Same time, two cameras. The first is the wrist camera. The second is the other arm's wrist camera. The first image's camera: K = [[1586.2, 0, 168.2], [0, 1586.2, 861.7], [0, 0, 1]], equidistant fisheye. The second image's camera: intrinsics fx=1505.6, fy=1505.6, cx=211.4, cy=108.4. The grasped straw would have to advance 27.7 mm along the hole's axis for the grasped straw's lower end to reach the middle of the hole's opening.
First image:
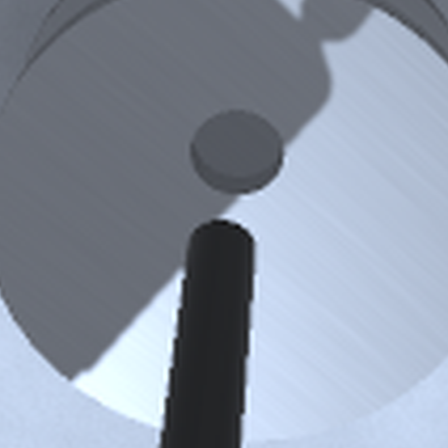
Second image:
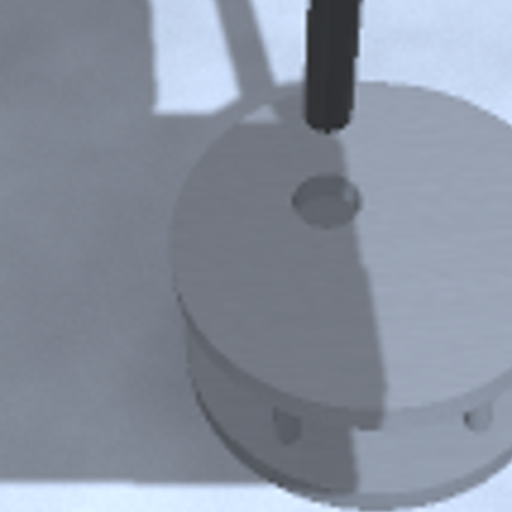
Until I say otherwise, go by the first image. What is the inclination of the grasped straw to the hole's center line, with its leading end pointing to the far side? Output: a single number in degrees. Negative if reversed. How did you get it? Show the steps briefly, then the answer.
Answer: If it were straight, the grasped straw would be seen about 25° from end-on
It's seen about 31° from end-on
Its rear end leans 31 - 25 = 6° to the far side, so its leading end points to the near side
Answer: -6
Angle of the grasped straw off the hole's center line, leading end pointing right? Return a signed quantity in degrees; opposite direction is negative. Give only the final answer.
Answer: 1
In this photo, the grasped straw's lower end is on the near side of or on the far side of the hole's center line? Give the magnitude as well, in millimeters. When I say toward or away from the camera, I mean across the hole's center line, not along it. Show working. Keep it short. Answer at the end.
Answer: The first image: leading end at (221, 248), hole at (237, 153)
The second image: leading end at (327, 112), hole at (327, 201)
Let g be the gap along the axis, d the offset away from the first image's camera, and s the offset to the right in the first image
s ≈ -1.1 mm
In the first image it looks 12.2 mm out along the axis: 0.36 g + 0.93 d + 0.01 s = 12.2
In the second image it looks 15.2 mm out along the axis: 0.62 g - 0.6 d + 0.51 s = 15.2
Solving: g = 27.7 mm, d = 2.4 mm
Answer: far side, 2.4 mm
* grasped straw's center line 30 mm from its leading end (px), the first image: (206, 387)
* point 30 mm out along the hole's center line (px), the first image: (231, 240)
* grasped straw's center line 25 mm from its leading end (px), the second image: (333, 19)
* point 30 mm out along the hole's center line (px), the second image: (323, 93)
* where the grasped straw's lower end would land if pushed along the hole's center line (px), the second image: (330, 211)
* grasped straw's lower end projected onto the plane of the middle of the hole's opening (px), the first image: (228, 167)
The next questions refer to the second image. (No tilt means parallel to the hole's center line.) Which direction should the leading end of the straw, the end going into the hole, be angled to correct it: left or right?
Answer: right
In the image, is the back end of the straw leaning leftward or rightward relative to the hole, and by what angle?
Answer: Rightward, 3°
